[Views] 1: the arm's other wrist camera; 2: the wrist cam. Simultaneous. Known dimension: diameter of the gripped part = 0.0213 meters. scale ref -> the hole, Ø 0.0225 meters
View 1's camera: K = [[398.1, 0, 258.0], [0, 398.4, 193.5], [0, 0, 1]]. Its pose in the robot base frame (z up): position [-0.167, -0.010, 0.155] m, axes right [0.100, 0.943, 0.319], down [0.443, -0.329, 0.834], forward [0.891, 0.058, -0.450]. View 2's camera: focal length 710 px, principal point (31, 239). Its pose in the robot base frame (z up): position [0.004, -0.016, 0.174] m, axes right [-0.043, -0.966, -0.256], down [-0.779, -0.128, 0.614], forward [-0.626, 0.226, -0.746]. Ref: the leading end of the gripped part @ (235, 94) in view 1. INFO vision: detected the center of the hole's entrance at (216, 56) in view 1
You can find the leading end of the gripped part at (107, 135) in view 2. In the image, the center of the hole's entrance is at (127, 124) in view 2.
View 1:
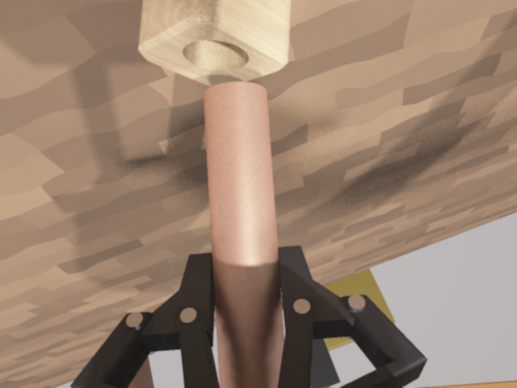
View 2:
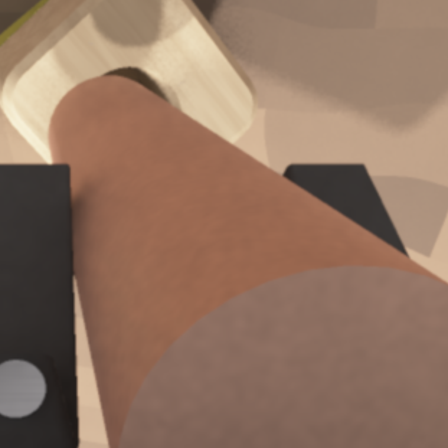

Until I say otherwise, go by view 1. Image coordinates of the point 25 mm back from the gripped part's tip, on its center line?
(239, 166)
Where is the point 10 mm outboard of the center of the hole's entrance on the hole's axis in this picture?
(214, 84)
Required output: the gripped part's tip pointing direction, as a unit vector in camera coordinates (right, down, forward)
[-0.07, -0.99, 0.10]
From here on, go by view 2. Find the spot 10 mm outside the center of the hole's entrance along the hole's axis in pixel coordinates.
(142, 133)
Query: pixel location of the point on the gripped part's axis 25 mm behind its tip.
(126, 165)
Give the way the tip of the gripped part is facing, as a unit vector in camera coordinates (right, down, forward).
[-0.01, -0.31, 0.95]
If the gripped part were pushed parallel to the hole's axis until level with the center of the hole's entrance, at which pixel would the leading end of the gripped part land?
(91, 123)
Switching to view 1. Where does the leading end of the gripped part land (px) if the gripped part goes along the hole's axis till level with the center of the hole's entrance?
(237, 57)
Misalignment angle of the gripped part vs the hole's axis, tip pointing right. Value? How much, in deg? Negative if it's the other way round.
-7
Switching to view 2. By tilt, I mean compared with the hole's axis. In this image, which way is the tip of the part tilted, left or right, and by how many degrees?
Right, 7 degrees
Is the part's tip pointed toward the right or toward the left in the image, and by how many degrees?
Toward the right, 7°
